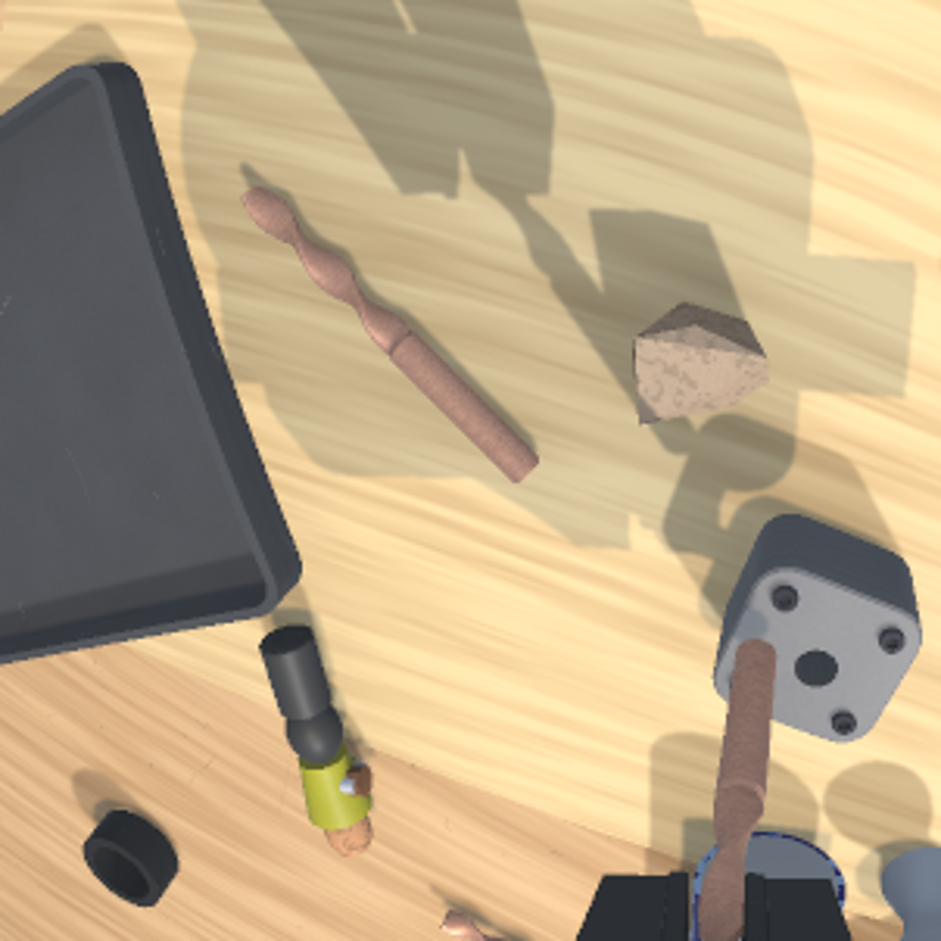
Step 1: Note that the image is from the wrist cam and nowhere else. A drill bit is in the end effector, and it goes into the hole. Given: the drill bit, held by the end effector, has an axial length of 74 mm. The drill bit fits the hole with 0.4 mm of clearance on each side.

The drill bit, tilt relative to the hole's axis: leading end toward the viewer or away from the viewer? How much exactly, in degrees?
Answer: toward, 2.0 degrees
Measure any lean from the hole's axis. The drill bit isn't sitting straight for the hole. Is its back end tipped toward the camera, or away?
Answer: Away
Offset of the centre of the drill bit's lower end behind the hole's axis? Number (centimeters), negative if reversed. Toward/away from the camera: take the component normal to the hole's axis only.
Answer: -0.7
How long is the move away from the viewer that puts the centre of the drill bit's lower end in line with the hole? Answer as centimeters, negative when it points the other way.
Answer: 0.7
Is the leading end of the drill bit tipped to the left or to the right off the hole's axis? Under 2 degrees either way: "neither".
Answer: neither
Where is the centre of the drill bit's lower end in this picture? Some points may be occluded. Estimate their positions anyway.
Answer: [756, 653]
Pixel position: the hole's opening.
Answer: [816, 668]
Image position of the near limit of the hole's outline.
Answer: [817, 650]
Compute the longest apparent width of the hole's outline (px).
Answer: 44 px
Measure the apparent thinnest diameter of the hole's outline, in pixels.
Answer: 37 px
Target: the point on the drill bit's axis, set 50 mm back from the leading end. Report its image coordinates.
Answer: [728, 896]
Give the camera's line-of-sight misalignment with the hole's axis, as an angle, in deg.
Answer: 33.6 degrees
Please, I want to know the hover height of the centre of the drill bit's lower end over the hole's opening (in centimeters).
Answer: 0.7 cm
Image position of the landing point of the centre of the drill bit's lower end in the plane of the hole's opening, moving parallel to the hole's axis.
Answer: [758, 631]
